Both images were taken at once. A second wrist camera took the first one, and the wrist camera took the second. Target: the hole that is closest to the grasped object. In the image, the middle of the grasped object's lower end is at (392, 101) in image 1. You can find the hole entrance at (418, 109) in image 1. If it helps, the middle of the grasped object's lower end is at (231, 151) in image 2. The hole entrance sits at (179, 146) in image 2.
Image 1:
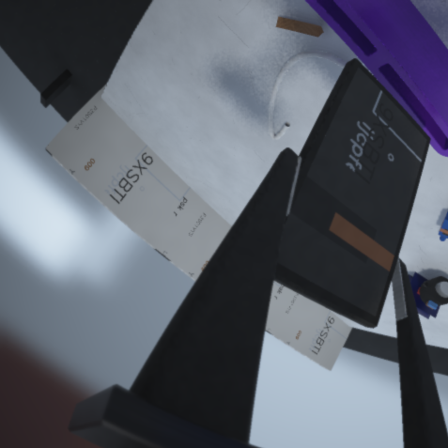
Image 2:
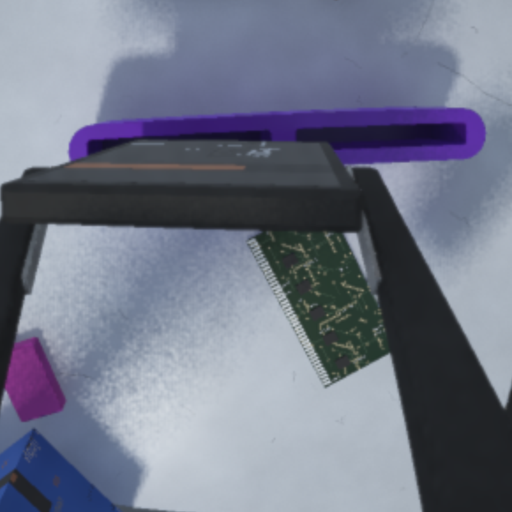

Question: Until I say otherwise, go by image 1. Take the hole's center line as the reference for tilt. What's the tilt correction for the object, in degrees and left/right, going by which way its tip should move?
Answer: 8° right

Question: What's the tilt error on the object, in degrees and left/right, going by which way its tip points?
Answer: 8° left
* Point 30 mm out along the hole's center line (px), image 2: (177, 152)

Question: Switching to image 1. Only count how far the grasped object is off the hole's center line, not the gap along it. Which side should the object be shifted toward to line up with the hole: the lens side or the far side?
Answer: the far side

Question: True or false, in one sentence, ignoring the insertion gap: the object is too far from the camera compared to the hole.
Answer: False, it is not too far from the camera.

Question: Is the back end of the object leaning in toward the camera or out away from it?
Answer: away

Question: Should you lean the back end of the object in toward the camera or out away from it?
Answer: toward
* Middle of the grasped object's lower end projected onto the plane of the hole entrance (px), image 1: (402, 85)
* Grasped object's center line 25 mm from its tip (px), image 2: (223, 159)

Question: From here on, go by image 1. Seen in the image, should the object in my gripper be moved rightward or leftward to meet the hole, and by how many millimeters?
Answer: Rightward, 14.3 mm
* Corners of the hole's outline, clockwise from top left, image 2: (86, 140), (271, 129), (272, 153), (88, 163)
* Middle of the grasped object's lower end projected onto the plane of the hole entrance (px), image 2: (228, 148)

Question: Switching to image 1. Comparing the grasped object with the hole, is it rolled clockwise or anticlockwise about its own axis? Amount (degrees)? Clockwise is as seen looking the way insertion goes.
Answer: 3 deg clockwise

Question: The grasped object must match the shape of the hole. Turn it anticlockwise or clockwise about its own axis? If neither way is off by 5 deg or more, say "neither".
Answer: neither
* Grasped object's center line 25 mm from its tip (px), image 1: (379, 135)
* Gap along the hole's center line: 15.4 mm

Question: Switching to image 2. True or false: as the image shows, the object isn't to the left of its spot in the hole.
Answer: True
